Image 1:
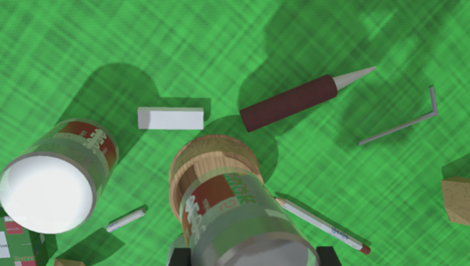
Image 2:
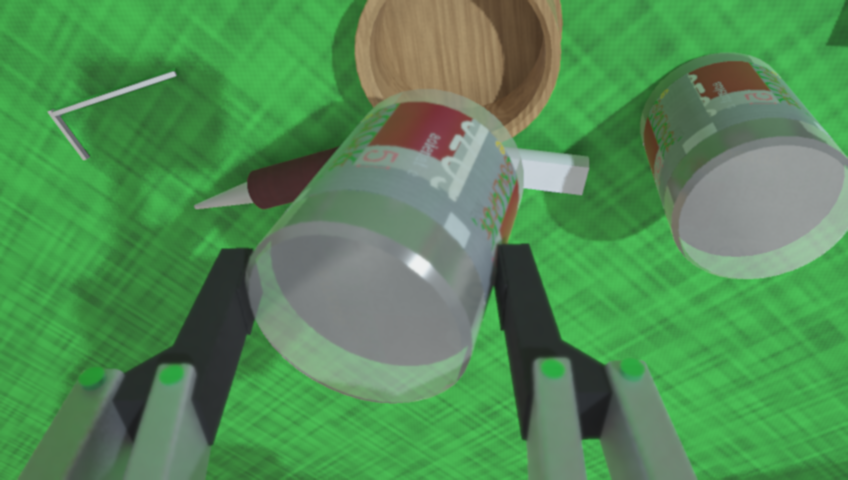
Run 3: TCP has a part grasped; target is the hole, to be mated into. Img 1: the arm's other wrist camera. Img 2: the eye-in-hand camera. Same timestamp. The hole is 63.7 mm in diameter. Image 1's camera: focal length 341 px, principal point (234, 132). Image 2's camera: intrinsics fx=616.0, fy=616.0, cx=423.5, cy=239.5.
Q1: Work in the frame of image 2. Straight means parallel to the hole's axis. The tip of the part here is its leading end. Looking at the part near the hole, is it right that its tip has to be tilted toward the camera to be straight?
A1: No
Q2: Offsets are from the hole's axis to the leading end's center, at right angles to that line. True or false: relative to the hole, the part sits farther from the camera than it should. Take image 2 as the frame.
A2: True
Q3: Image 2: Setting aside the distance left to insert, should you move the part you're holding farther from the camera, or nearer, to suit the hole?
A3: Nearer
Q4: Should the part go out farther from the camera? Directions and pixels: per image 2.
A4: No
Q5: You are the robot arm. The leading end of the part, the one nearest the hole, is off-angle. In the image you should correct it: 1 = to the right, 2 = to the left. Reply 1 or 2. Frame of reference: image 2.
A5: 2
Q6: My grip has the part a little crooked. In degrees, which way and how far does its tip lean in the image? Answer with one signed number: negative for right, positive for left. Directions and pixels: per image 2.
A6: -9°
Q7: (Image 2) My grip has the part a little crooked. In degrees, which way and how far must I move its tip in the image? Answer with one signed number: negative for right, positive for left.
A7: 9°
